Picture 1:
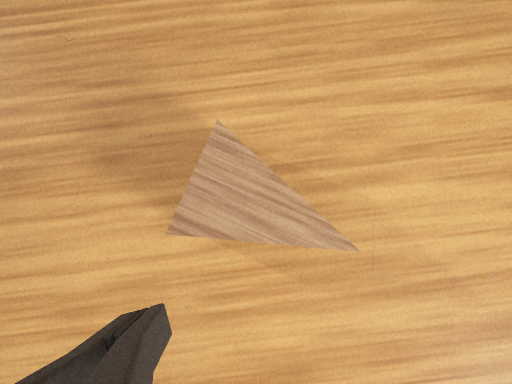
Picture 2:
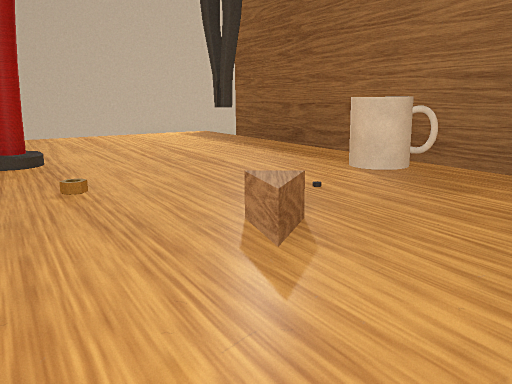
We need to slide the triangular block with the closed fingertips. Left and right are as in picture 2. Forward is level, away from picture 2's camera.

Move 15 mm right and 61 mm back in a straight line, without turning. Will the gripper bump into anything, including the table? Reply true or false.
false
